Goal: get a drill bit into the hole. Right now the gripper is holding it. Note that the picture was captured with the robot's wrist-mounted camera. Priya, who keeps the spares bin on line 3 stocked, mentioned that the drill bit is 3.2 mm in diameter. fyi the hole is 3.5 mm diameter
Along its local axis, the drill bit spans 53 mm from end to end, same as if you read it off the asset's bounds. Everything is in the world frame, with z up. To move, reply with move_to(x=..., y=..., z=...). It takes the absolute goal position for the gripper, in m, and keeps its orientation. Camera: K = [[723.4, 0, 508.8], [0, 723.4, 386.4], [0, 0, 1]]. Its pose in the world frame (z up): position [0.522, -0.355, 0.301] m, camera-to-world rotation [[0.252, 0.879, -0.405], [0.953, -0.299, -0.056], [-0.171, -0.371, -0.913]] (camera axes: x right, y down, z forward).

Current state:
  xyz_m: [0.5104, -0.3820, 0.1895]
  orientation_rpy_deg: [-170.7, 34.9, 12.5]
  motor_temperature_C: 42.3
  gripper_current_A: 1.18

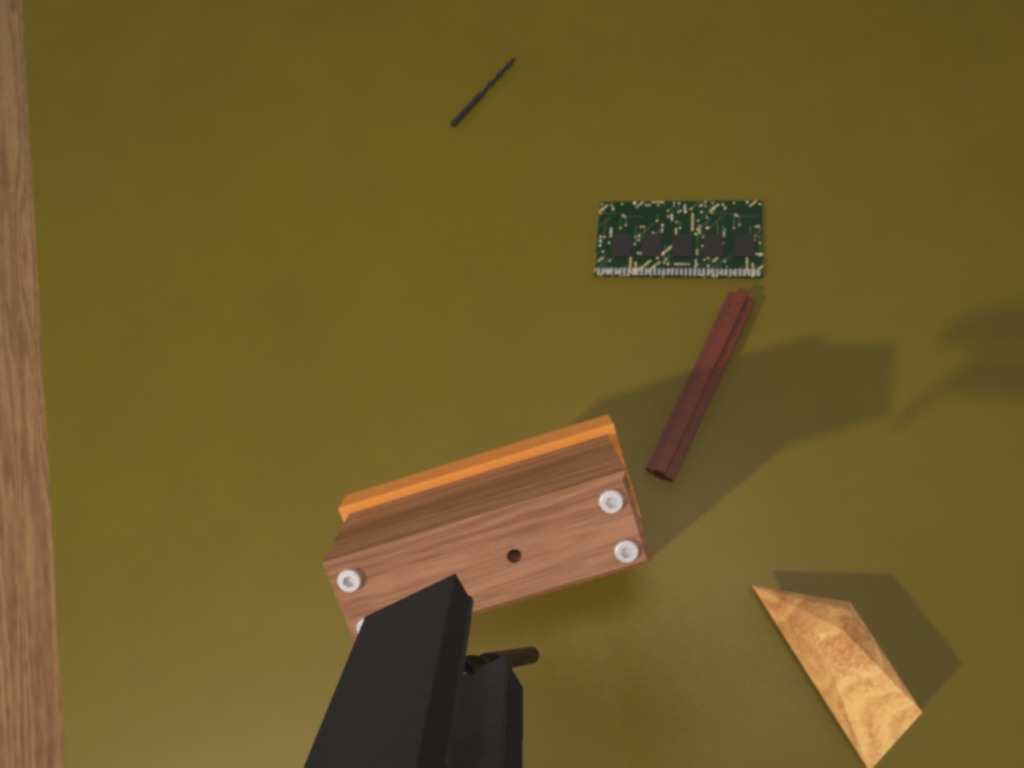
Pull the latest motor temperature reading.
42.3 C

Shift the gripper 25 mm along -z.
move_to(x=0.5104, y=-0.3820, z=0.1645)
